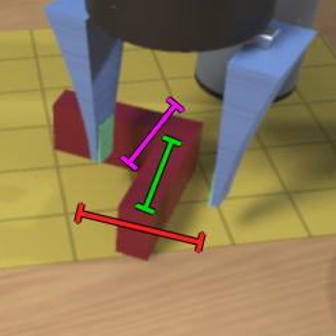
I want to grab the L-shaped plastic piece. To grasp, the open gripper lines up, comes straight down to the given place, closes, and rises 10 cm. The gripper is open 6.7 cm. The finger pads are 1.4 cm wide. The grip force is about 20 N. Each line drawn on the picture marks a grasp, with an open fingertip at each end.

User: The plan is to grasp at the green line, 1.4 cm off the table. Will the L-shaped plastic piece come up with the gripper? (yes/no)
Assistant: no
